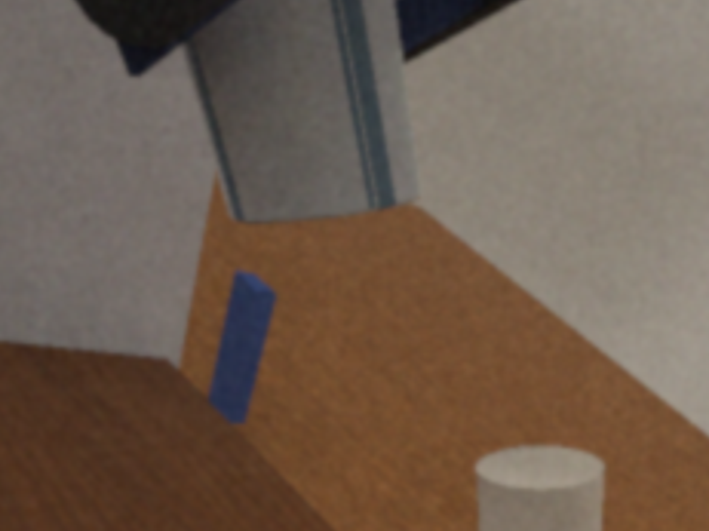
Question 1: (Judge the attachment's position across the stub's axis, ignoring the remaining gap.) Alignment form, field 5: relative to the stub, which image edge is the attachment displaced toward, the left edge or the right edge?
Left edge
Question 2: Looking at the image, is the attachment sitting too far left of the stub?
Yes
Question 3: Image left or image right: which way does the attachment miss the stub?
Image left
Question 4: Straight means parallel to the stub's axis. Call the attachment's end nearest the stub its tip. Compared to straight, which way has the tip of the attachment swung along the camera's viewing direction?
Away from the camera
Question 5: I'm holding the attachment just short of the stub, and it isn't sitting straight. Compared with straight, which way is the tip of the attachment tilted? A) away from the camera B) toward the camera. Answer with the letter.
A
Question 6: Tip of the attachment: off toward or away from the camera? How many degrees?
Away, 3°
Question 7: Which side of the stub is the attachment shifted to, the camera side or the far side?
The far side, 3.5 mm.
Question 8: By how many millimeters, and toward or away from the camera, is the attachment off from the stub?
3.5 mm away from the camera.
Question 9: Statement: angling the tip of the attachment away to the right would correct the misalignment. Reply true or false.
false
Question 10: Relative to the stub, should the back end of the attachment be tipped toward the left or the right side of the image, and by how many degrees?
Toward the right side, 5 degrees
